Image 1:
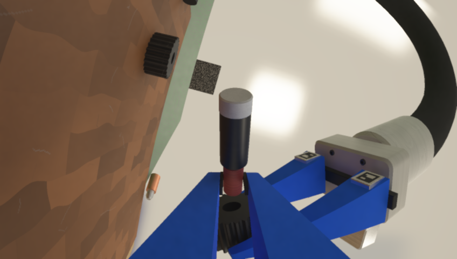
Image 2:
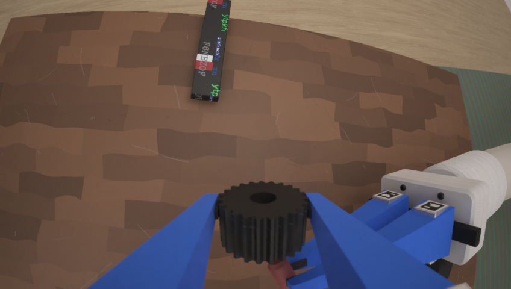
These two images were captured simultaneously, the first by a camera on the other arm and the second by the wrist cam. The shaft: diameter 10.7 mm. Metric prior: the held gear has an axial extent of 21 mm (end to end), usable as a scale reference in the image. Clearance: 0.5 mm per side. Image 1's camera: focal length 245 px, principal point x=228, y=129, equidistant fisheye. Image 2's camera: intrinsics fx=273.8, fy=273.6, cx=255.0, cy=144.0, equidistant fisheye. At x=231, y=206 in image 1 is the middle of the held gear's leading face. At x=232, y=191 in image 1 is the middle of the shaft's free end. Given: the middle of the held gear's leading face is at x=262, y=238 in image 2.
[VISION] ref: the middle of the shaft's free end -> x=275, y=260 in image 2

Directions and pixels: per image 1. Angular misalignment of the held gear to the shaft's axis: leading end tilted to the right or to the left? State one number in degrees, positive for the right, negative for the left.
-11.1
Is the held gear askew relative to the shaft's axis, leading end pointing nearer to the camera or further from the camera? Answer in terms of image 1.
Further
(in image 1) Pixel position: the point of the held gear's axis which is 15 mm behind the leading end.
x=235, y=226
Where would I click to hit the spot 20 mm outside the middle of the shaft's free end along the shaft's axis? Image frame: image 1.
x=231, y=211
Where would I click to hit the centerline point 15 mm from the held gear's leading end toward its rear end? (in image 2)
x=263, y=210
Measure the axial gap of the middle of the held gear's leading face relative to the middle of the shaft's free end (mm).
14.5 mm
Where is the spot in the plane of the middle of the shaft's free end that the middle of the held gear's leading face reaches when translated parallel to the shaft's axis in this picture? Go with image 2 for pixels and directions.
x=275, y=260
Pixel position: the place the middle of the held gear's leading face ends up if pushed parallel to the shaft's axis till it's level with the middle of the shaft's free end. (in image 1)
x=232, y=191
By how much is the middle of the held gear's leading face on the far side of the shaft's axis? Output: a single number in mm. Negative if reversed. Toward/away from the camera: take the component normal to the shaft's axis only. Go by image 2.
0.2
